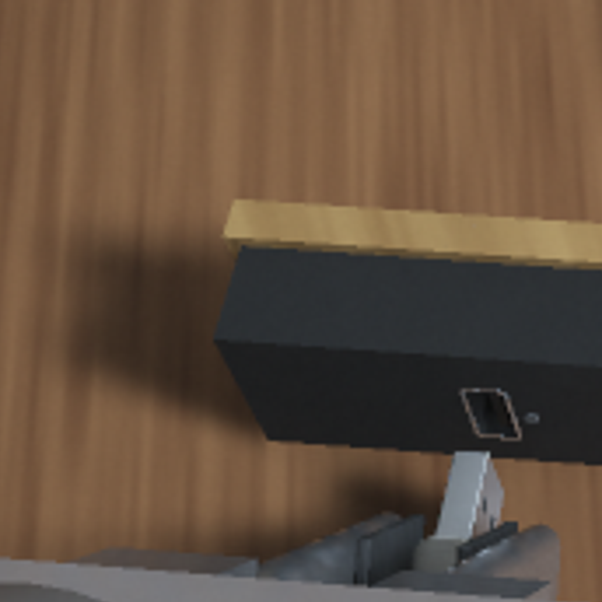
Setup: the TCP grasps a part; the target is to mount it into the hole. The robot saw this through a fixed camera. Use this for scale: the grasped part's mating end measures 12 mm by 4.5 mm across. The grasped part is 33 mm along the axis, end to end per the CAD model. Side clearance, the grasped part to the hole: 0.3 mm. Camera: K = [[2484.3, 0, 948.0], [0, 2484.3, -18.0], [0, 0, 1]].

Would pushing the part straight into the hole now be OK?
Yes. It's lined up and straight, so push it straight in.

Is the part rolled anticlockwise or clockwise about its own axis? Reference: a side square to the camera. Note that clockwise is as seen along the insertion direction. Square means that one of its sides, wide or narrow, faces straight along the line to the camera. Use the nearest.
Anticlockwise
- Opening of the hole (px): (491, 414)
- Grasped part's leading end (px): (479, 471)
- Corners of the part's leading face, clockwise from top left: (453, 449), (488, 452), (505, 492), (471, 490)
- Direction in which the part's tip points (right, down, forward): [0.09, -0.80, 0.59]
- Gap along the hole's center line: 8.1 mm
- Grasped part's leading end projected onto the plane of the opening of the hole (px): (492, 414)
